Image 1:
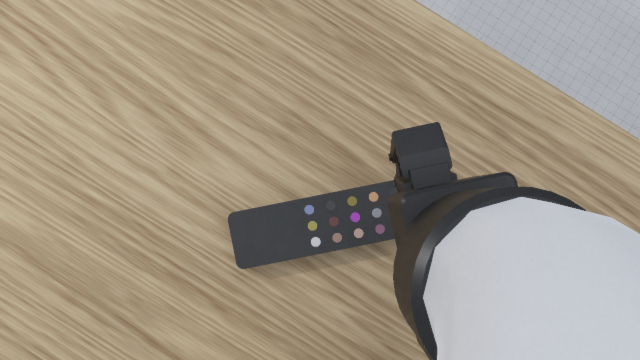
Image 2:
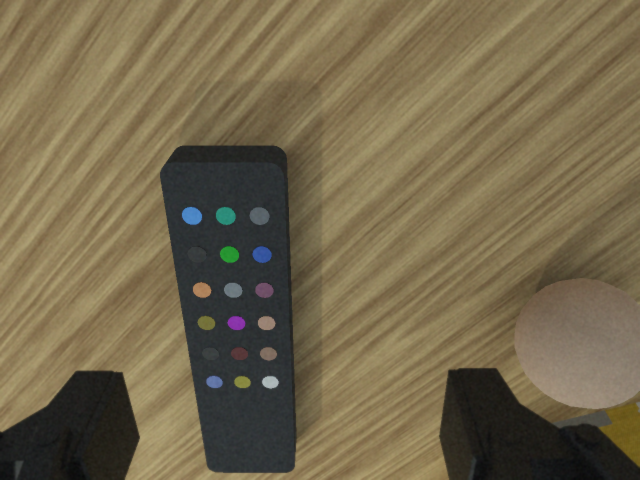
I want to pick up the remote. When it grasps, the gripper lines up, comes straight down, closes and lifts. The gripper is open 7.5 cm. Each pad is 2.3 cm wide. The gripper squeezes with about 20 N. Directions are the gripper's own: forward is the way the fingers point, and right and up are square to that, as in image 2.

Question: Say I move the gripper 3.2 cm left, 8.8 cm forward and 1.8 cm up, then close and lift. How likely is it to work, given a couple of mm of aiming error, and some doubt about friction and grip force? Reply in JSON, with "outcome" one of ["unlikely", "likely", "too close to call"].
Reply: {"outcome": "likely"}

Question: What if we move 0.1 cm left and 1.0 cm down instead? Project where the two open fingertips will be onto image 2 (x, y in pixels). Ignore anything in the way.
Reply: [134, 433] and [433, 431]

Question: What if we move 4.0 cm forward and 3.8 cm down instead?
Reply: [190, 395] and [409, 394]

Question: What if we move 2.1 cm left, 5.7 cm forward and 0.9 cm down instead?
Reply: [129, 297] and [346, 295]

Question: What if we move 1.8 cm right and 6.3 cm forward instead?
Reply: [241, 265] and [460, 263]
